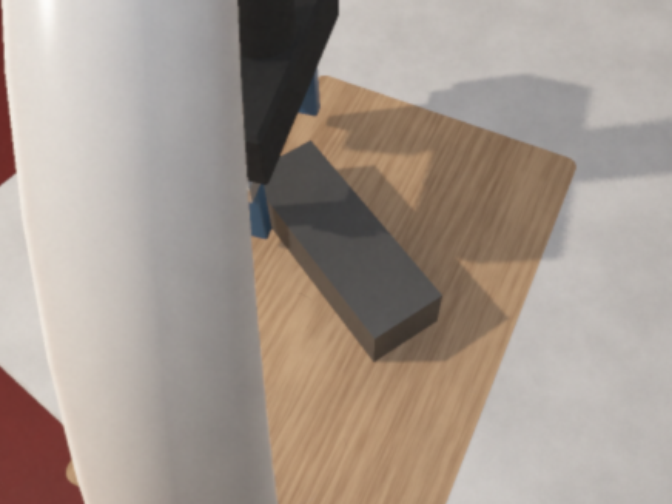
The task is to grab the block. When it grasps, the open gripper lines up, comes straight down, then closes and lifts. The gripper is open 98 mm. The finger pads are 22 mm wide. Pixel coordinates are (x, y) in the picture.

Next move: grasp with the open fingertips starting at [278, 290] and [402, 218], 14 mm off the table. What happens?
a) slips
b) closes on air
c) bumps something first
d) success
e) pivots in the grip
d
